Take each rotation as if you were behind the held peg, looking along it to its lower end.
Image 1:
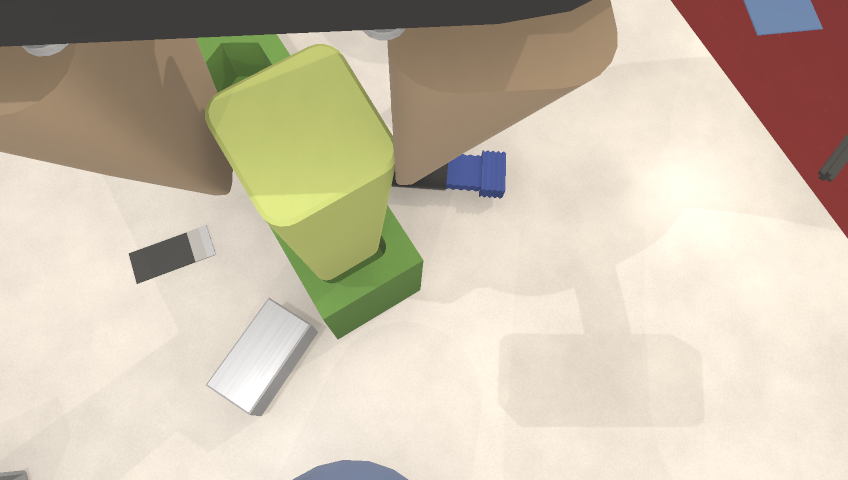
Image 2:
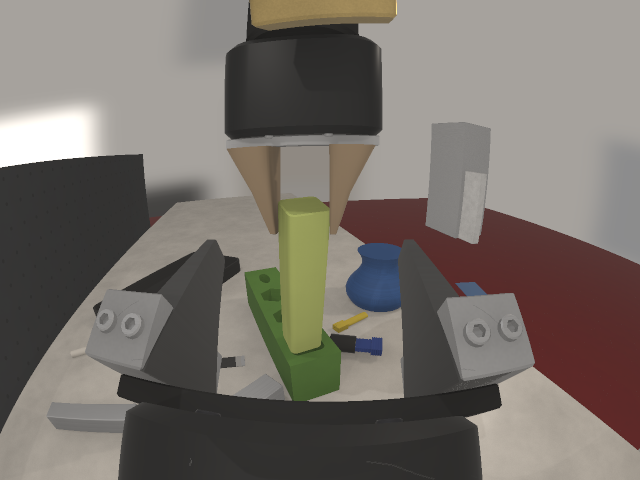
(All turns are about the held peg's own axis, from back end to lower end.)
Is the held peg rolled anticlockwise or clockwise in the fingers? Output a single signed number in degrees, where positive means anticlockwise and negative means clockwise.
+28

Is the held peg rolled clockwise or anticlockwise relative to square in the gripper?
Anticlockwise
